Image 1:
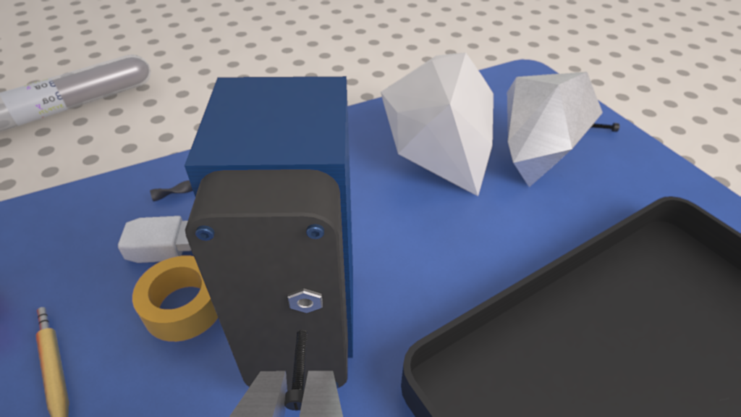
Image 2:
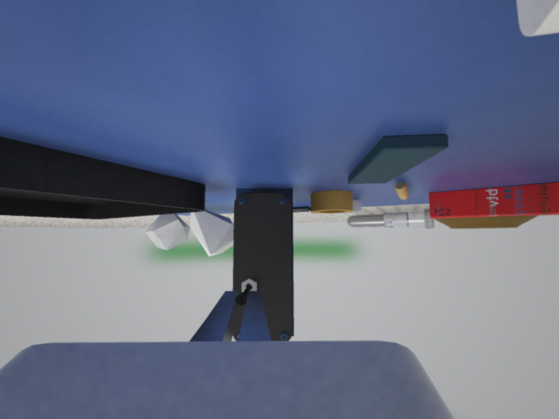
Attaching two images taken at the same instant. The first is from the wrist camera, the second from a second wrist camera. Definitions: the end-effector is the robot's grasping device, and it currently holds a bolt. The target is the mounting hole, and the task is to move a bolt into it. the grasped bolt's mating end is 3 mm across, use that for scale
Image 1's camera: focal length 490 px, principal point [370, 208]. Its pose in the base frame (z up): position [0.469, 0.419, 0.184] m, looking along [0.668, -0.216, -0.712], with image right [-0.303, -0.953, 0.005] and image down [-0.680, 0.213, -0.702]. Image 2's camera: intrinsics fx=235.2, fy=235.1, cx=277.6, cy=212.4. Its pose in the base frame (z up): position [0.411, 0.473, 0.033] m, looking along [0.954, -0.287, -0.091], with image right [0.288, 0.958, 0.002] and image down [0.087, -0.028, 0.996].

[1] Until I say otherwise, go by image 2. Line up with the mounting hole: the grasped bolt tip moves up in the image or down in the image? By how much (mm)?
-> Up, 0.1 mm

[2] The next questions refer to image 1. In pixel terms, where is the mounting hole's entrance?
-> [305, 303]

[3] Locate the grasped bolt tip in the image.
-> [302, 332]

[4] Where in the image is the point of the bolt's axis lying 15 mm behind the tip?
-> [297, 385]

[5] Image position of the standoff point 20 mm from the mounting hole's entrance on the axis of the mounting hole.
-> [299, 369]

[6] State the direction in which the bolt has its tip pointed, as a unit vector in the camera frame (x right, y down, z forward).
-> [-0.02, -0.71, 0.70]

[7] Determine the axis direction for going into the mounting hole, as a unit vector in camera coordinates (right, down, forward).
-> [-0.02, -0.71, 0.70]

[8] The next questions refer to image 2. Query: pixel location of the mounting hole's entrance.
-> [249, 286]

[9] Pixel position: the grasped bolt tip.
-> [247, 290]

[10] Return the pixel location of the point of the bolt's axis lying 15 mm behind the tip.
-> [243, 297]

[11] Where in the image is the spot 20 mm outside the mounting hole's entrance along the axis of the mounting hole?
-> [244, 295]

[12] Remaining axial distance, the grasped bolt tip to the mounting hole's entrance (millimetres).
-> 9.3 mm

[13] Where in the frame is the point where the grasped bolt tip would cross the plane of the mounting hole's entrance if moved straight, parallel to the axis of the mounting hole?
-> [249, 286]

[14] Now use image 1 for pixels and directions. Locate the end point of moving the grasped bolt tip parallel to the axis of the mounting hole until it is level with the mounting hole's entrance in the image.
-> [304, 303]

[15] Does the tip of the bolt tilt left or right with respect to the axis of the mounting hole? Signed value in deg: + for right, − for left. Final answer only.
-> 0
